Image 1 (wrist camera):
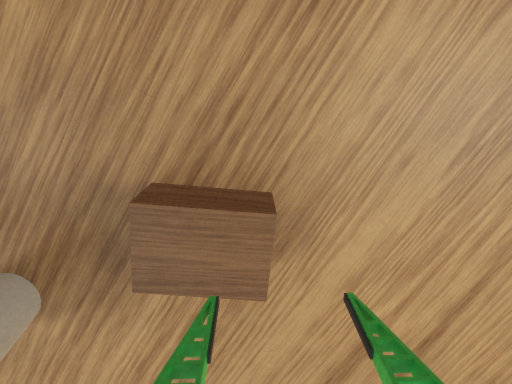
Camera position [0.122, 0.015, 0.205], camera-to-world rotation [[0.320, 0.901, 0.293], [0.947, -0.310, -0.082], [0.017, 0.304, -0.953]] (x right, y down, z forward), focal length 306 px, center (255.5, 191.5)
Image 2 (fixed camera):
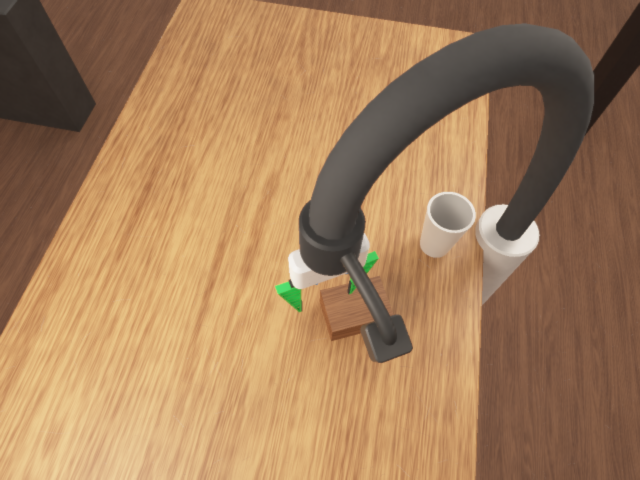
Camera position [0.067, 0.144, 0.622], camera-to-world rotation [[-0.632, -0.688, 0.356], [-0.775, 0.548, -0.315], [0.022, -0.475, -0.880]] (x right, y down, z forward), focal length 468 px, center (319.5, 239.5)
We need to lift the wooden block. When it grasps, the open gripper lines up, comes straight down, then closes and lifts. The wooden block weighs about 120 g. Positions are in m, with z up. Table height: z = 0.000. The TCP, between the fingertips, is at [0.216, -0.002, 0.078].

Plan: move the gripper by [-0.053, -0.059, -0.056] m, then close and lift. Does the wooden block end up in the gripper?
No.

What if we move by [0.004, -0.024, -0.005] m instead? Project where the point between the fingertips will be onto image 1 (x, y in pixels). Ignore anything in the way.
[238, 312]

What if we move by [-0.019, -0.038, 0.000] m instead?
[194, 288]
